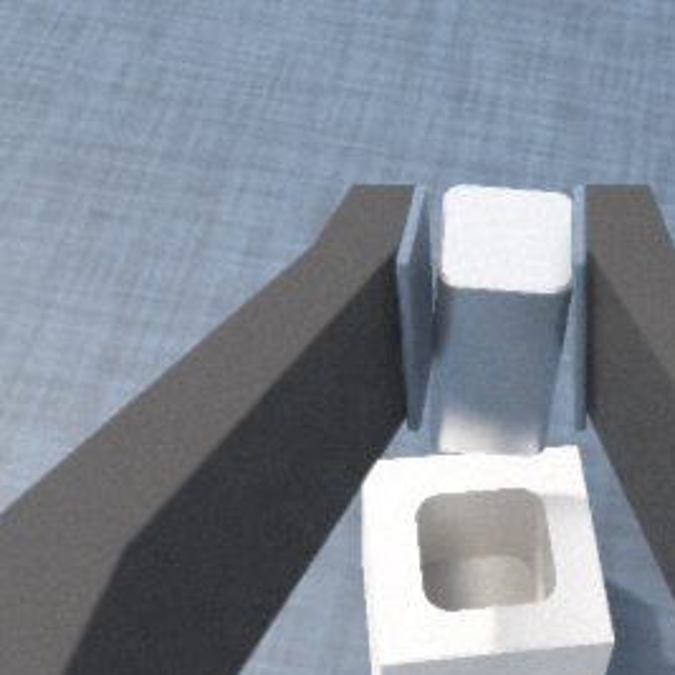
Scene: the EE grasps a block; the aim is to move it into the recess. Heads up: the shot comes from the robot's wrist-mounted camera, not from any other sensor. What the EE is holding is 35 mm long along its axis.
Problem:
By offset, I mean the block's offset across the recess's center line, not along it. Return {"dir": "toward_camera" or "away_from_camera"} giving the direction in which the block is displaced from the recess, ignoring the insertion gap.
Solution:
{"dir": "away_from_camera"}

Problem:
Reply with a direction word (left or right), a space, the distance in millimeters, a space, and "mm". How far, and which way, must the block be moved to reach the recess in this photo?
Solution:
right 2 mm

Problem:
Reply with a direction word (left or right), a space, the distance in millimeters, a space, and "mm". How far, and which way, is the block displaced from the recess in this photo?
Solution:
left 2 mm

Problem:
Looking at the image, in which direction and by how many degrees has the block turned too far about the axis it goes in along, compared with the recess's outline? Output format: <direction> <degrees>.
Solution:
clockwise 10
